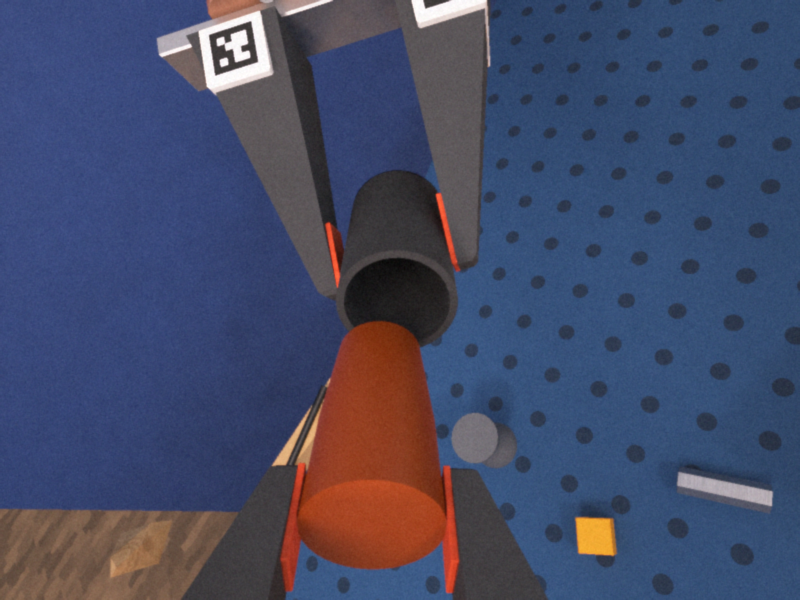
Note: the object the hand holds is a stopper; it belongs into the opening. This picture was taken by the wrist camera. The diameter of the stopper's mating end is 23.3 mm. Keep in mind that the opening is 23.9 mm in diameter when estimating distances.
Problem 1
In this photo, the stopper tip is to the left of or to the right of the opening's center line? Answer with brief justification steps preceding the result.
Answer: Tip at (380, 353), opening at (397, 304)
Gap along the axis ≈ 1.7 mm
Pushed straight in, it lands at (380, 349)
Its miss has a component of 15.2 px to the left
Scale that way ≈ 4.32 px/mm
Offset = 15.2 / 4.32 = 3.5 mm
Answer: Left
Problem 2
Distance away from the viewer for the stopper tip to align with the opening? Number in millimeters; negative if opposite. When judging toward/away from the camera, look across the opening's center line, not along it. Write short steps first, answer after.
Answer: Tip at (380, 353), opening at (397, 304)
Gap along the axis ≈ 1.7 mm
Pushed straight in, it lands at (380, 349)
Its miss has a component of 45.7 px away from the viewer
Scale that way ≈ 3.46 px/mm
Offset = 45.7 / 3.46 = 13.2 mm
Answer: -13.2
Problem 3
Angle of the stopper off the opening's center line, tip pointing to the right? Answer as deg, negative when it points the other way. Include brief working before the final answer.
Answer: Tip at (380, 353)
30 mm back along its center line: (375, 455)
If it were straight, that would be at (374, 455)
The difference has a component of 0.6 px to the right
At about 5.3 px/mm, that's 0.6 / 5.3 = 0.1 mm
Its rear end leans asin(0.1 / 30) = 0° that way
Answer: 0
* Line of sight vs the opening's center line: 34 degrees
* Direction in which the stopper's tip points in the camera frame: [-0.02, -0.55, 0.83]
